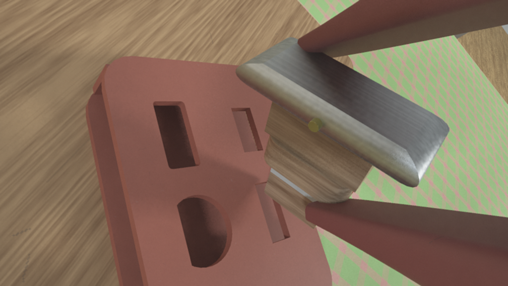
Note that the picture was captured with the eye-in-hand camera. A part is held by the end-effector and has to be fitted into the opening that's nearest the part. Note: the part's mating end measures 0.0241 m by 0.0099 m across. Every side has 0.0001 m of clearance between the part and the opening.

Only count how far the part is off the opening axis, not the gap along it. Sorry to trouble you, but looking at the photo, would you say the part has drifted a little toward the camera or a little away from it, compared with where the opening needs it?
away

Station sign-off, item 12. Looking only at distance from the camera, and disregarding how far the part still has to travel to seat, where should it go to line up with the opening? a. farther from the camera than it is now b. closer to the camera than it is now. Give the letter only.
b

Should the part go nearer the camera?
Yes

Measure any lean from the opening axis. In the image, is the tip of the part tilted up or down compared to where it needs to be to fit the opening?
down

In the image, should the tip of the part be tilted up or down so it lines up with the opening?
up

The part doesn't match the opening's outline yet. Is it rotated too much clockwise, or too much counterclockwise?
It's rotated too much counterclockwise.

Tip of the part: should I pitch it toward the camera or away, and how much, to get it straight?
Toward, 18°
